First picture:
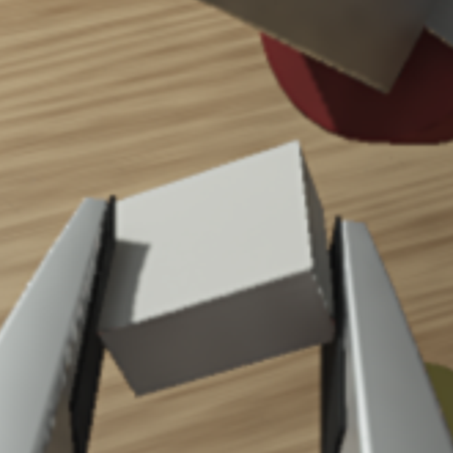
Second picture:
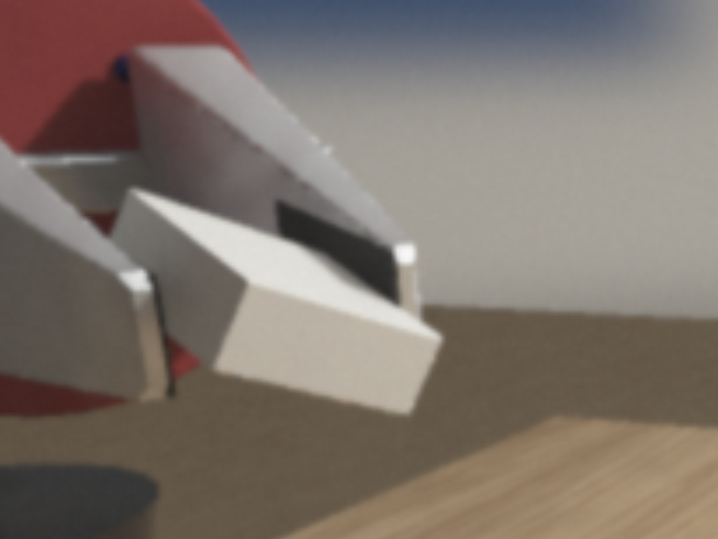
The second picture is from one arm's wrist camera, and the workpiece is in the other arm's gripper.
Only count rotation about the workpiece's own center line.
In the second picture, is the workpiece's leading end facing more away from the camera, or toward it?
Toward

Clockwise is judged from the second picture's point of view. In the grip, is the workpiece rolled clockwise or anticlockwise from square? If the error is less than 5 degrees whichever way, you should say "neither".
Clockwise

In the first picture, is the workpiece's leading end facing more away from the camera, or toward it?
Away
